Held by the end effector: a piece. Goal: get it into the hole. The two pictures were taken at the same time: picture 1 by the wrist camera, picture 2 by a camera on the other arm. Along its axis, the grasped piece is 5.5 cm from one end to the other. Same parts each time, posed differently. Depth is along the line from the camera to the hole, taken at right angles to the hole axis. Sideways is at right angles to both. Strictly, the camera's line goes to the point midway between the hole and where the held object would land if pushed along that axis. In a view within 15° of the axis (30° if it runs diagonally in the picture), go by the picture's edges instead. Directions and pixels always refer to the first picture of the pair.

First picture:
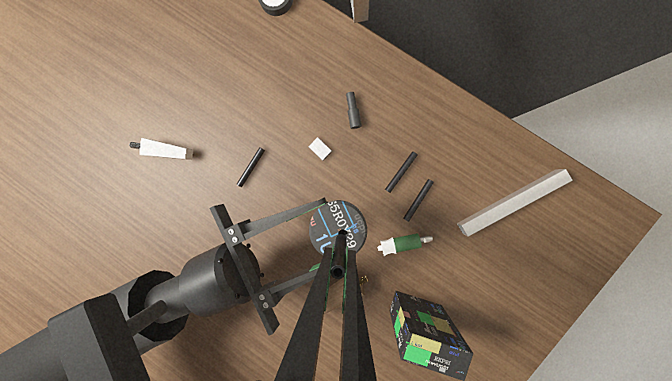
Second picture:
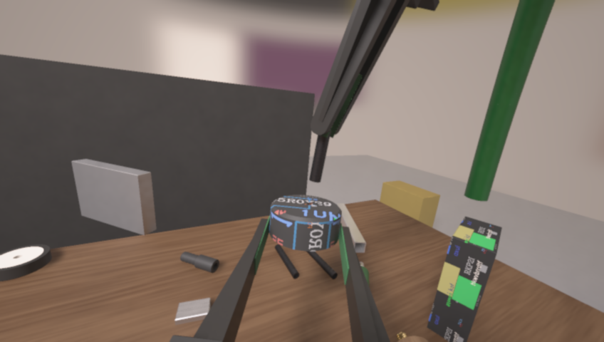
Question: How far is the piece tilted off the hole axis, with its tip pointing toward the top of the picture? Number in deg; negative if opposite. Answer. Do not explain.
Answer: +6
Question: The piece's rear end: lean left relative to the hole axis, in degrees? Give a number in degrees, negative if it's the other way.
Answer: +1
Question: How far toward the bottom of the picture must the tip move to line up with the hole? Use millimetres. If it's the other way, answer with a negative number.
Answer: -0.3
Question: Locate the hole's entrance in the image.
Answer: (342, 234)
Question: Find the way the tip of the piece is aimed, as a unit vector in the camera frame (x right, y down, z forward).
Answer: [0.05, -0.12, 0.99]

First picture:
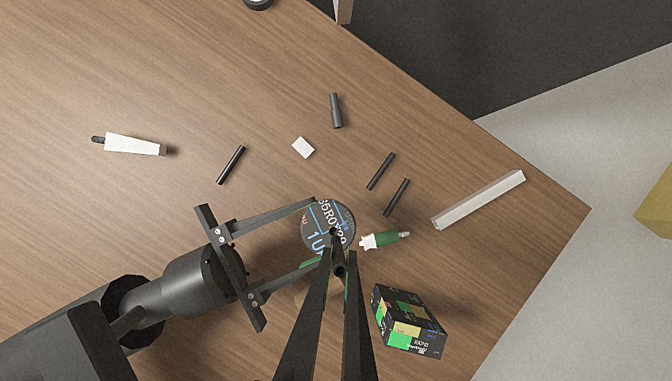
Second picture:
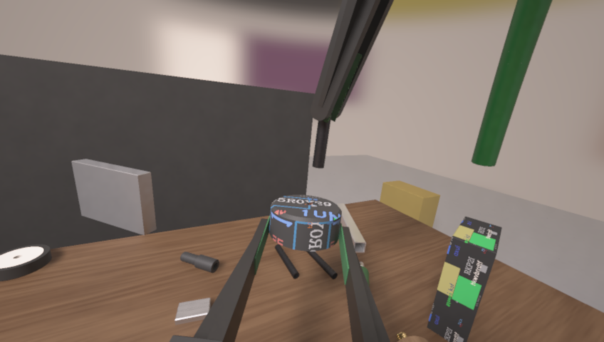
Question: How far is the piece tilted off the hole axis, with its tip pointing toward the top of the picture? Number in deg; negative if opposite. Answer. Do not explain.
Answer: +3
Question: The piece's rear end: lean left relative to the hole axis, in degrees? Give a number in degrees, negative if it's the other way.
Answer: +3
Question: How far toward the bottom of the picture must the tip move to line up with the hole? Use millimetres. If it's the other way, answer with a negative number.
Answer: -1.4
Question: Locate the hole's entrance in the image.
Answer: (333, 231)
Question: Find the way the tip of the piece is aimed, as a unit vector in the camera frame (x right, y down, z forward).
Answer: [-0.05, -0.09, 1.00]

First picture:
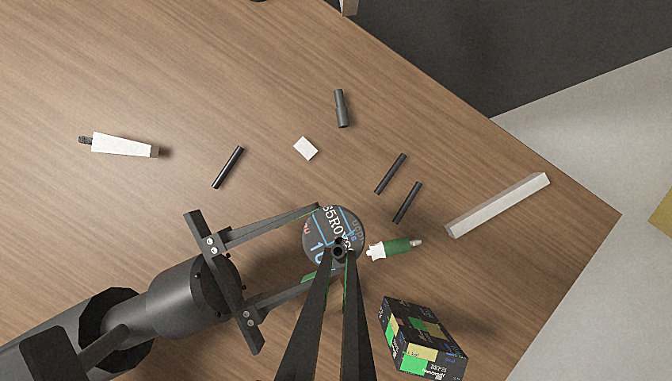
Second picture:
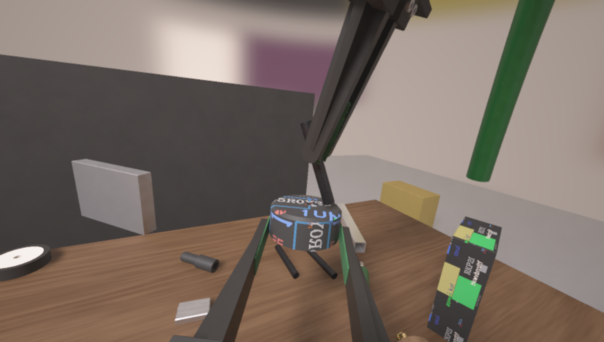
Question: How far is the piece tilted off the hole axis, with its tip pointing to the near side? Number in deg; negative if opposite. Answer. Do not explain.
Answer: -21
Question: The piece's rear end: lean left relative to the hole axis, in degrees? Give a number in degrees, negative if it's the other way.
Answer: 0
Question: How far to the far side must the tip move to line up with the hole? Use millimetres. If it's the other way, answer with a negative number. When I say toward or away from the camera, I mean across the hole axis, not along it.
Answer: -10.7
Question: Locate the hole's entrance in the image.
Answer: (339, 242)
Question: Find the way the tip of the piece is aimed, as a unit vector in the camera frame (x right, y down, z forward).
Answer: [0.06, 0.32, 0.95]

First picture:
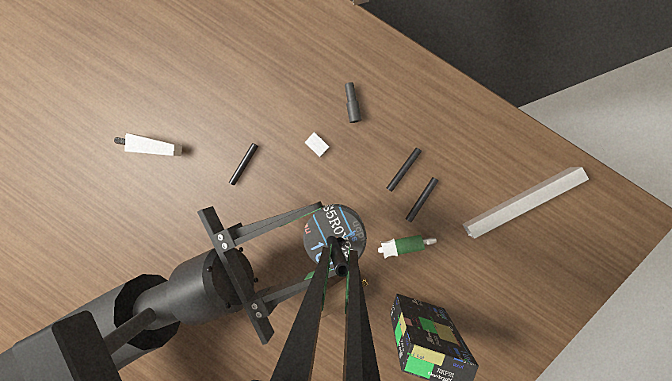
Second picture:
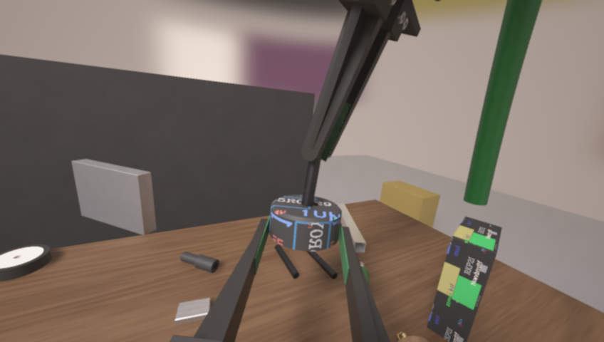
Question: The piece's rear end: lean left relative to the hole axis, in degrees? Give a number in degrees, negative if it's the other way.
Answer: -10
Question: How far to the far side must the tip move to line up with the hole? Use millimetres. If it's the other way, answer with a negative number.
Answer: +0.4
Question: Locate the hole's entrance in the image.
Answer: (340, 242)
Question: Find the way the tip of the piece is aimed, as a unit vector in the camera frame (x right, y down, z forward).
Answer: [-0.12, -0.08, 0.99]
